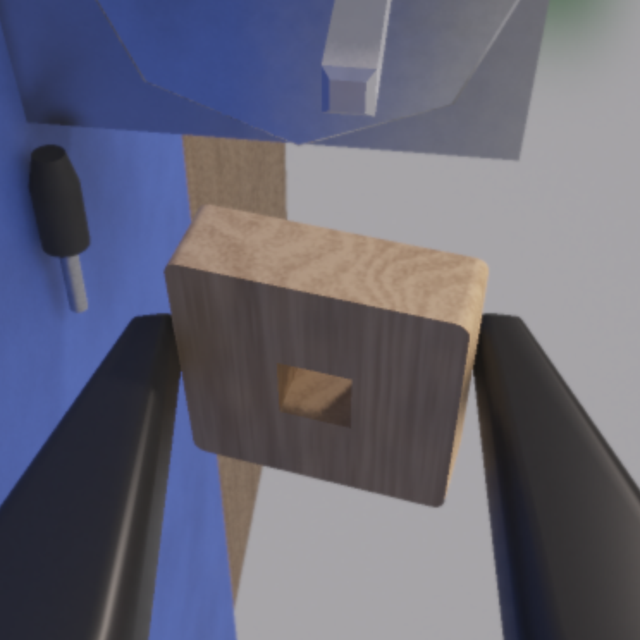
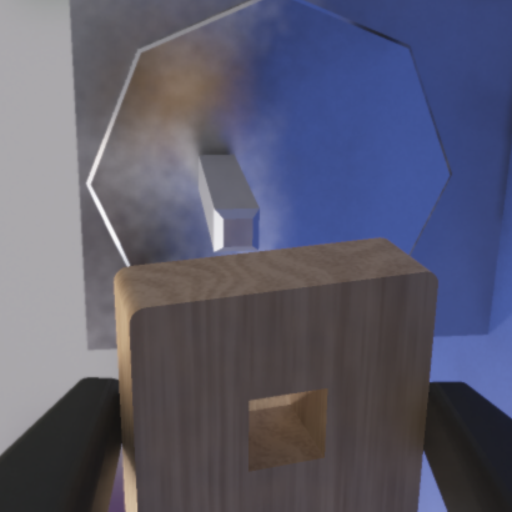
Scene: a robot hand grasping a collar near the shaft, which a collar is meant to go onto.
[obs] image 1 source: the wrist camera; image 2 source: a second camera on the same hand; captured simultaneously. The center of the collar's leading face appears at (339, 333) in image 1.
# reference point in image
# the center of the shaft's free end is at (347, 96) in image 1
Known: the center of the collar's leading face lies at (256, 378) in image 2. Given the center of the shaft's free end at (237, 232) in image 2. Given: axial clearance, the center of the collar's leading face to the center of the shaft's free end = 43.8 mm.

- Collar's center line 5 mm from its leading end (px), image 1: (326, 365)
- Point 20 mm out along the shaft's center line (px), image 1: (331, 190)
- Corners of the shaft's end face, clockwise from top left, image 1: (329, 79), (366, 82), (365, 113), (329, 110)
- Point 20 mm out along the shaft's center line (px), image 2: (255, 284)
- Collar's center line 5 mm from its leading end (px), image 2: (272, 404)
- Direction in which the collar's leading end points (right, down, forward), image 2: [-0.24, -0.28, 0.93]
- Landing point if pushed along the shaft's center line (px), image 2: (216, 232)
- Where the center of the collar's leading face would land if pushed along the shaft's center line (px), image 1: (373, 99)

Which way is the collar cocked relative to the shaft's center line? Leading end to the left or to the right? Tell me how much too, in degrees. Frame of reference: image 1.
Right, 10°

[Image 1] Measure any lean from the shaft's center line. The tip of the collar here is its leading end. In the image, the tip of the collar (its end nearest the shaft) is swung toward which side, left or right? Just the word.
right
